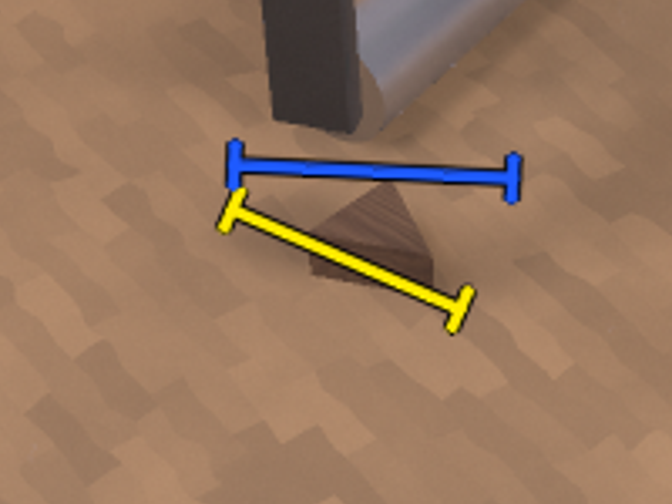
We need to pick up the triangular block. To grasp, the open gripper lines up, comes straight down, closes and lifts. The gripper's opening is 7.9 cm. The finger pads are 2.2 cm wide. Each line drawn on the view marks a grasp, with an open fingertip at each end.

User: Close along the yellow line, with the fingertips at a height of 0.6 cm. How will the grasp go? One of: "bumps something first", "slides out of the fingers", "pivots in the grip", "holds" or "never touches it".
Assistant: holds
